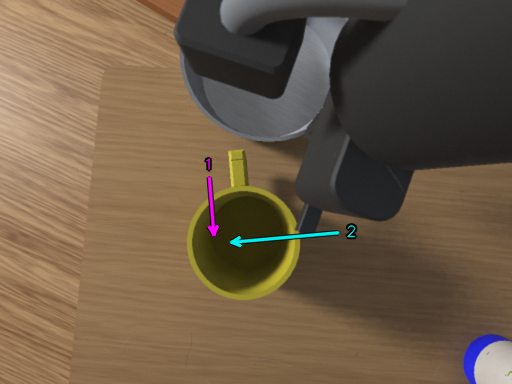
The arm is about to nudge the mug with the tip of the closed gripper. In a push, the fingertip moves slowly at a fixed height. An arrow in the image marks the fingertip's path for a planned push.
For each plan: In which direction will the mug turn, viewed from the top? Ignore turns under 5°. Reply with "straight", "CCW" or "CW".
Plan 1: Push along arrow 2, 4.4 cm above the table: CW
